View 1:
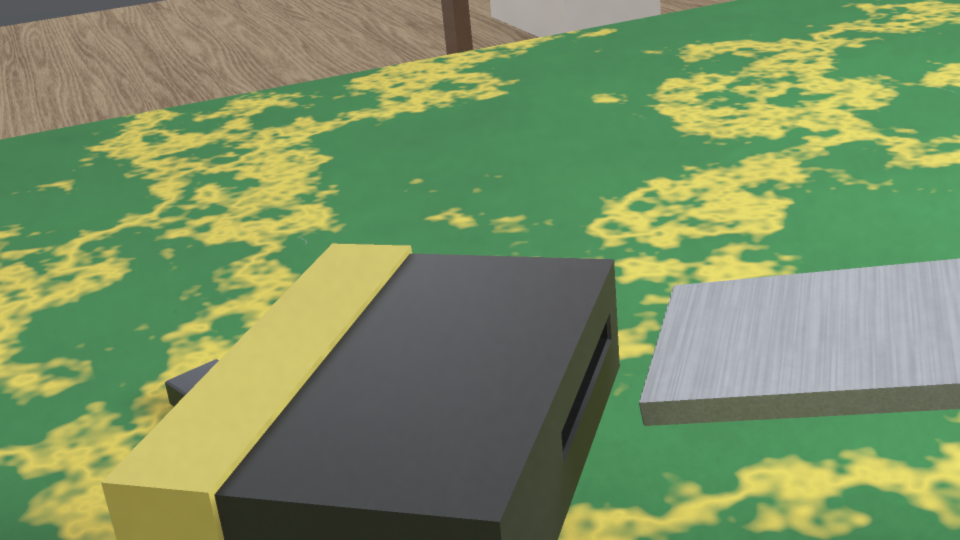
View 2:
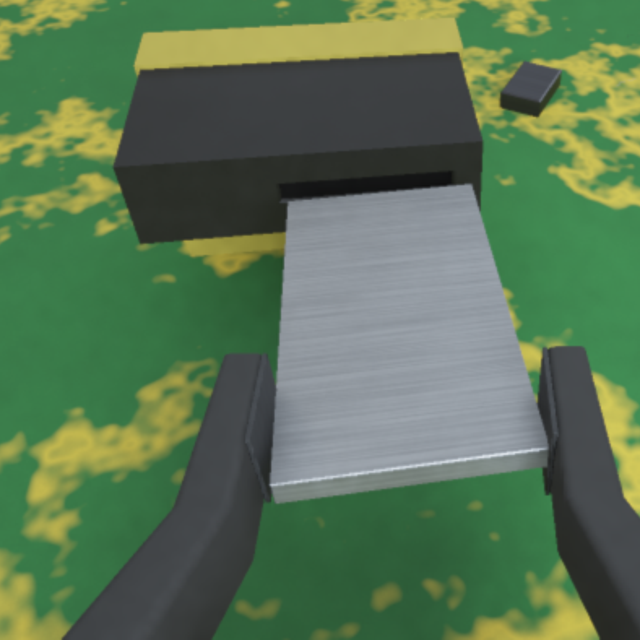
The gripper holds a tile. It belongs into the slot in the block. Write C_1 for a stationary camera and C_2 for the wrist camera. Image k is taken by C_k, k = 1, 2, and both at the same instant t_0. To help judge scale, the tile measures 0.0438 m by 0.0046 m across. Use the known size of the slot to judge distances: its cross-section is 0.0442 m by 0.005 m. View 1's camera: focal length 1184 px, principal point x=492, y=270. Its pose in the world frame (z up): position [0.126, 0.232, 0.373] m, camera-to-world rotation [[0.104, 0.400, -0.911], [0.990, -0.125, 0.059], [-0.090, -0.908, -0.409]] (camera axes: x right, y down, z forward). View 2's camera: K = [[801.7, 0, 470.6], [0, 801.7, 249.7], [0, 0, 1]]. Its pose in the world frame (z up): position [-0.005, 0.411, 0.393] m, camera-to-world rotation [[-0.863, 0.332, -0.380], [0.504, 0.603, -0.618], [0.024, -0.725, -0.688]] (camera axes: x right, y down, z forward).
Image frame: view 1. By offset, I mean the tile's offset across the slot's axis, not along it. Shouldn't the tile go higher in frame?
No

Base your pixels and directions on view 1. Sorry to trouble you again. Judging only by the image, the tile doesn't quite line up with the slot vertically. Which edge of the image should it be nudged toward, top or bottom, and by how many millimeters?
Bottom, 6.6 mm

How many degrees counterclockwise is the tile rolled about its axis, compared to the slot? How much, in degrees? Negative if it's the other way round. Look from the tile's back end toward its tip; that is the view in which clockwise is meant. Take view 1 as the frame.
1.3

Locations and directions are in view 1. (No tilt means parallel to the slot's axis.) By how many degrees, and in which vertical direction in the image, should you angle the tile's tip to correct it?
7.0° up

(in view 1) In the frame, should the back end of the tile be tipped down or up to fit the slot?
down

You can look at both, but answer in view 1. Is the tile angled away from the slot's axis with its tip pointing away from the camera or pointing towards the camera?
away
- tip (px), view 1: x=659, y=350
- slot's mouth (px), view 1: x=588, y=382
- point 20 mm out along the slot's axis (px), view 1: x=696, y=388
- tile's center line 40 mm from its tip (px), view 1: x=887, y=332
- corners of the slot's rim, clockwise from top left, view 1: x=609, y=316, x=610, y=338, x=564, y=458, x=562, y=434
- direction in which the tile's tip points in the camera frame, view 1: [-0.94, 0.10, 0.34]
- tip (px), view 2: x=381, y=200
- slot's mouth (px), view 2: x=367, y=186
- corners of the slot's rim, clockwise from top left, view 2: x=278, y=185, x=452, y=172, x=452, y=187, x=281, y=201
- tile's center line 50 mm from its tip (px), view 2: x=397, y=337
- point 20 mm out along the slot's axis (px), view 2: x=372, y=239
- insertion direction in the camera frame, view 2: [-0.15, -0.68, 0.71]
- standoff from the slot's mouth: 13.0 mm
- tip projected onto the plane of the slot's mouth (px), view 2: x=378, y=167
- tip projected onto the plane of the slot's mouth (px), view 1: x=590, y=346

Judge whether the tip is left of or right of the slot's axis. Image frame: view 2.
right

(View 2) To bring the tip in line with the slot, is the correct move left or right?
left
